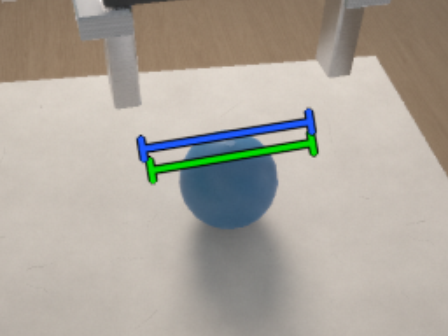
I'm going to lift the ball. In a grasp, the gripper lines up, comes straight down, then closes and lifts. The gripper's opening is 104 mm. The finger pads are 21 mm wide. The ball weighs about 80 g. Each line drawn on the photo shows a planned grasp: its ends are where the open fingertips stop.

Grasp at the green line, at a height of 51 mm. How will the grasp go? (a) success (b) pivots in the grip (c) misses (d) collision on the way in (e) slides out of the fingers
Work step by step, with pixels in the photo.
Open fingertips: [151, 170] and [312, 142]
Way in: clear.
The fingers overlap it by 12 mm from their tips.
They meet a corner or a slope.
That's too steep for friction to hold.
Answer: e
